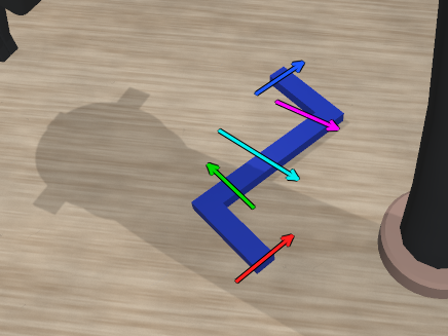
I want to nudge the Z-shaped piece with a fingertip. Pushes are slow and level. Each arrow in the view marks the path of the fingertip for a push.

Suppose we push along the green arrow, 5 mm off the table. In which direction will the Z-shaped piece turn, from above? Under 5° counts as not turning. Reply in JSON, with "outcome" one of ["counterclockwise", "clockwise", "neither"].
{"outcome": "clockwise"}
